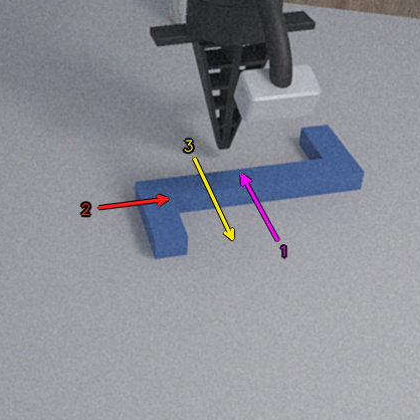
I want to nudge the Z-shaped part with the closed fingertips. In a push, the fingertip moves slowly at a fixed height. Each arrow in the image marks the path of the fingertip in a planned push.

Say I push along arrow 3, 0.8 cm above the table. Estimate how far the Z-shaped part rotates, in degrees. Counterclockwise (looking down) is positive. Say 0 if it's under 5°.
35
